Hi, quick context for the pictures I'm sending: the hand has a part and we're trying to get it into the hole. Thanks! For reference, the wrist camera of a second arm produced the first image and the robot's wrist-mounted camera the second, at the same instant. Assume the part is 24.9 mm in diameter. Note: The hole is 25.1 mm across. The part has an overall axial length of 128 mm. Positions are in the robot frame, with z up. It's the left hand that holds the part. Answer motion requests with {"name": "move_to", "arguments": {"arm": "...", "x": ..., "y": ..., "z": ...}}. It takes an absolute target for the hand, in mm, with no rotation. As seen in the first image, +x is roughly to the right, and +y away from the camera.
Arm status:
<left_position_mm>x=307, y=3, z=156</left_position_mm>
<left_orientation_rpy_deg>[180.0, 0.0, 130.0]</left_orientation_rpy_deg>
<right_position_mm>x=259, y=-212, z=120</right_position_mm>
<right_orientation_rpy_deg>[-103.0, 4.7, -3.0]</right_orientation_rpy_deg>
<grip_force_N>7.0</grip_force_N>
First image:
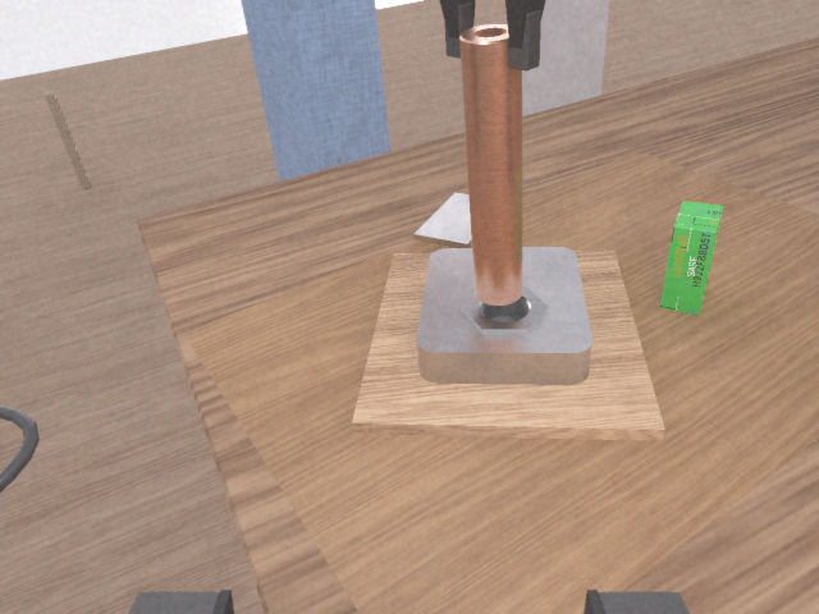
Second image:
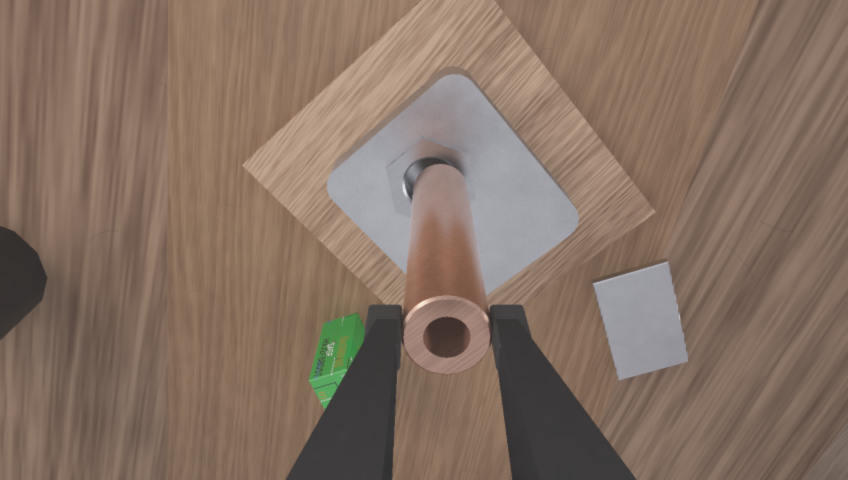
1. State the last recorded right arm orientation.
[-103.0, 4.7, -3.0]
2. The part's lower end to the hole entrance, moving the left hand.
{"name": "move_to", "arguments": {"arm": "left", "x": 310, "y": 0, "z": 148}}
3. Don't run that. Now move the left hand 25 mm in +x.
{"name": "move_to", "arguments": {"arm": "left", "x": 332, "y": 3, "z": 156}}
